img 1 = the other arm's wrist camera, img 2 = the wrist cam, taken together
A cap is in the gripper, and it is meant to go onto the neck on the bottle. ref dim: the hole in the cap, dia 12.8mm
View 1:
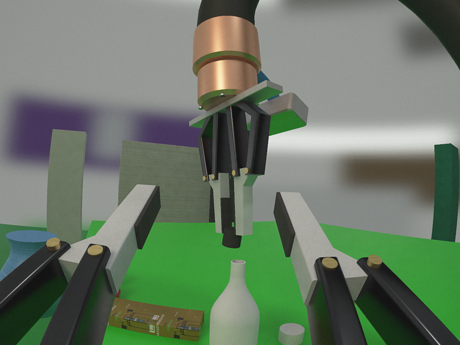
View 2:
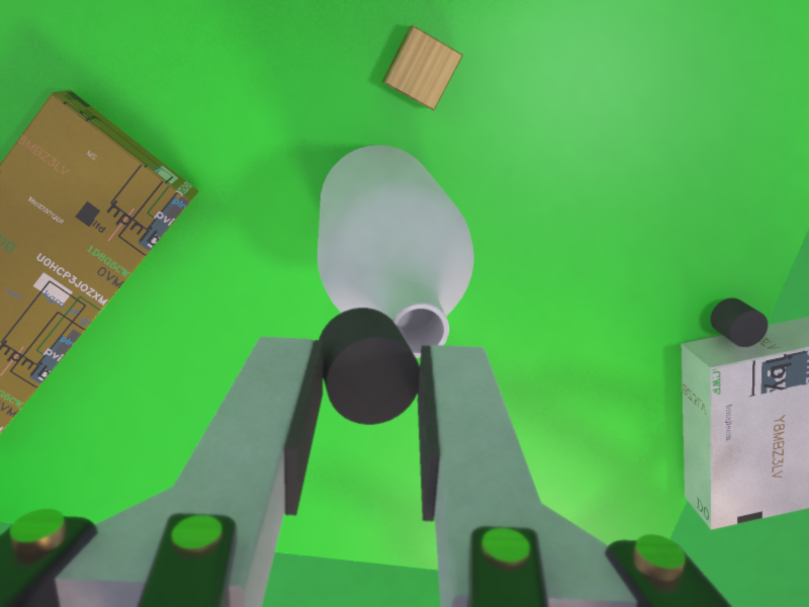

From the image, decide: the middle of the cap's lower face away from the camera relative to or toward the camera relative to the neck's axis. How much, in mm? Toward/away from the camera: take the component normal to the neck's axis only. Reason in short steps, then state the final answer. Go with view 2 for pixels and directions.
View 2: leading end at [359, 347], neck at [419, 331]
View 1: leading end at [231, 245], neck at [238, 261]
Let g be the gap along the axis, d the offset away from view 2's camera, and s the offset to the right in view 2
s ≈ -12.1 mm
In view 2 it looks -0.6 mm out along the axis: 0.42 g + 0.9 d + 0.1 s = -0.6
In view 1 it looks 13.7 mm out along the axis: 0.96 g - 0.23 d - 0.17 s = 13.7
Solving: g = 11.1 mm, d = -4.5 mm
Final answer: 4.5 mm toward

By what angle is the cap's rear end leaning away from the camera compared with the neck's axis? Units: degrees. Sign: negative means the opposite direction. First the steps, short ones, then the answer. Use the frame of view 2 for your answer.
Leading end at [359, 347]
10 mm back along its center line: [369, 369]
If it were straight, that would be at [362, 371]
The difference has a component of 0.4 px toward the camera
At about 5.21 px/mm, that's 0.4 / 5.21 = 0.1 mm
Its rear end leans asin(0.1 / 10) = 1° that way, so its leading end points away from the camera
Final answer: -1

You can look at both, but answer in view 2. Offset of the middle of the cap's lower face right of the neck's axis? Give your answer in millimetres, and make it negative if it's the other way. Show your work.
Leading end at [359, 347], neck at [419, 331]
Gap along the axis ≈ 11.2 mm
Pushed straight on, it lands at [357, 324]
Its miss has a component of 59.7 px left
Scale that way ≈ 4.92 px/mm
Offset = 59.7 / 4.92 = 12.1 mm
Final answer: -12.1

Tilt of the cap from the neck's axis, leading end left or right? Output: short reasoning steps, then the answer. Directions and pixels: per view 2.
Leading end at [359, 347]
10 mm back along its center line: [369, 369]
If it were straight, that would be at [362, 371]
The difference has a component of 7.1 px right
At about 5.83 px/mm, that's 7.1 / 5.83 = 1.2 mm
Its rear end leans asin(1.2 / 10) = 7° that way, so its leading end points left
Final answer: Left

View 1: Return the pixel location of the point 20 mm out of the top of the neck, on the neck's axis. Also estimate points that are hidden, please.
[239, 238]

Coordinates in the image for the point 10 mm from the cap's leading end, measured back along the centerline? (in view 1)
[232, 234]

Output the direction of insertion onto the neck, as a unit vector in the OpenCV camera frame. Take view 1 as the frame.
[-0.05, 1.00, -0.06]

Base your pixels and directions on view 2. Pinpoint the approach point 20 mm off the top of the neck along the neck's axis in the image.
[434, 375]

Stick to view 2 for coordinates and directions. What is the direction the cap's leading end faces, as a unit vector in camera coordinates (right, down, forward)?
[-0.22, -0.32, 0.92]

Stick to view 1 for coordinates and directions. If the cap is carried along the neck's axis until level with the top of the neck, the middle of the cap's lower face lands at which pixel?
[230, 257]

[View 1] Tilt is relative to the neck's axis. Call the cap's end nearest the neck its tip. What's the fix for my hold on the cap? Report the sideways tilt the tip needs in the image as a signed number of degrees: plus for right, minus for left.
6°

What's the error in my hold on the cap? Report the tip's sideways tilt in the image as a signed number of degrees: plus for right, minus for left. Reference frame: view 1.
-6°

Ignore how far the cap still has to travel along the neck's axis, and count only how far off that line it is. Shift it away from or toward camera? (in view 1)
Toward

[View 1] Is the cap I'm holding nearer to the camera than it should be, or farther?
It's farther than it should be.

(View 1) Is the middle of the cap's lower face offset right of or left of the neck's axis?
Left

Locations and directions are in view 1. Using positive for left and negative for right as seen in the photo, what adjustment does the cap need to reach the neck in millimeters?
-7.0 mm
